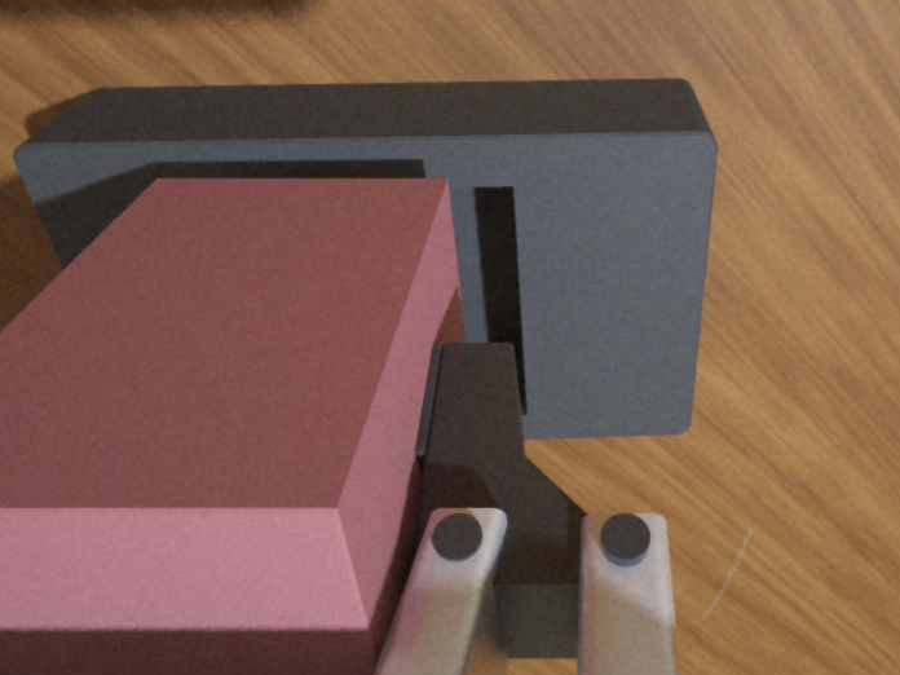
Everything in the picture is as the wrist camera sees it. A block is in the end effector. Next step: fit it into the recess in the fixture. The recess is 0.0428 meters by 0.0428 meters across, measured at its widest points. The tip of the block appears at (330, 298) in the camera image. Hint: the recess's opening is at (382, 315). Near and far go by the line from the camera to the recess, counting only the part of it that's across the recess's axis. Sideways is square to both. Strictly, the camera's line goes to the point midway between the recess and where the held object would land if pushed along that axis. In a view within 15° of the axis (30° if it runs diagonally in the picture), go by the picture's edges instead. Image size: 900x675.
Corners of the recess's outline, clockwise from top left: (203, 192), (513, 186), (527, 414), (274, 422)
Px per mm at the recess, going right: 6.6
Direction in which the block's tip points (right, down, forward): [0.00, -0.58, 0.81]
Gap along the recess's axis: 9.1 mm
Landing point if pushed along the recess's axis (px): (343, 264)
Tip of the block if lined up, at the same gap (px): (372, 351)
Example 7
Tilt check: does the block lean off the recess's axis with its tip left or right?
Right
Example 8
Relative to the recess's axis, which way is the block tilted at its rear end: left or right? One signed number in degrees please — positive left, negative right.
2.5
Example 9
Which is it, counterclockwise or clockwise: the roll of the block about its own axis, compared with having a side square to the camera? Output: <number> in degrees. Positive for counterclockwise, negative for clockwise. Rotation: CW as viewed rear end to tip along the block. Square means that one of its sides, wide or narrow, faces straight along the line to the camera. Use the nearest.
30.4
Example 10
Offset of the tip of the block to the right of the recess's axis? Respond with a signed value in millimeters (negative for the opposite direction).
-7.8
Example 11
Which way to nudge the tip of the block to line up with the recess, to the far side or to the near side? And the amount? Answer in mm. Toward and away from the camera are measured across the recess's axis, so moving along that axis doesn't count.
6.8 mm to the far side
